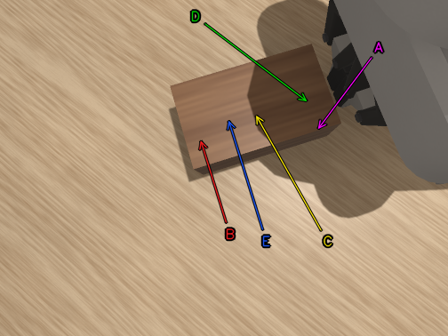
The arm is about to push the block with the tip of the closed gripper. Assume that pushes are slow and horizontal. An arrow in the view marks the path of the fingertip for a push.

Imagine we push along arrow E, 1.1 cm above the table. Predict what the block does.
It slides, and turns clockwise by about 35° (seen from above).
